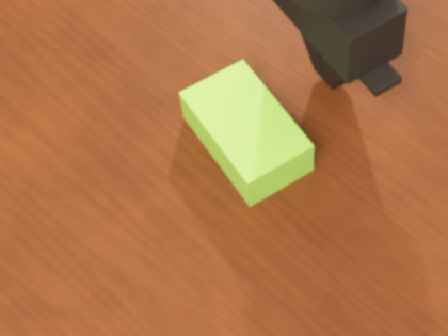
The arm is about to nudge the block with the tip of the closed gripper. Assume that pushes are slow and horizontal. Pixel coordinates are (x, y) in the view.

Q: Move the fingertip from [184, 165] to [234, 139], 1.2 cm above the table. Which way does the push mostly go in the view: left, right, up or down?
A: right

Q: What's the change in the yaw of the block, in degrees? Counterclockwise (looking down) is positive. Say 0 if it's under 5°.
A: 0
